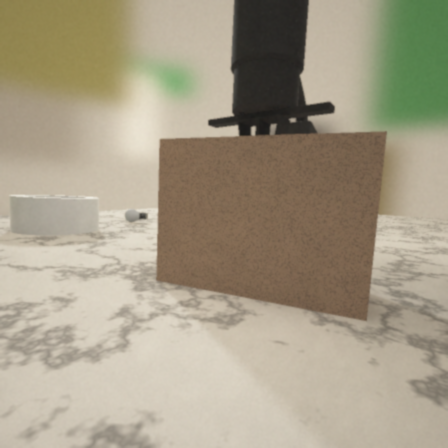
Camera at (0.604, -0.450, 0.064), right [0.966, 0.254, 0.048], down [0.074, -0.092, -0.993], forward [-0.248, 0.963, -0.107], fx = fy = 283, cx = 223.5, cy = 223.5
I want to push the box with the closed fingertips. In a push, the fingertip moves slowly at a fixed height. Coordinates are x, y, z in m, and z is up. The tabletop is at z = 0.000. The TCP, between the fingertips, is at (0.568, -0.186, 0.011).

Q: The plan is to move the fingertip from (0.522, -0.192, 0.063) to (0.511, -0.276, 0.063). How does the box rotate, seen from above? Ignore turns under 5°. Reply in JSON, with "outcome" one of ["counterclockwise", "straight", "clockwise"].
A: {"outcome": "counterclockwise"}

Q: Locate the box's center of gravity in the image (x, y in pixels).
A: (262, 216)
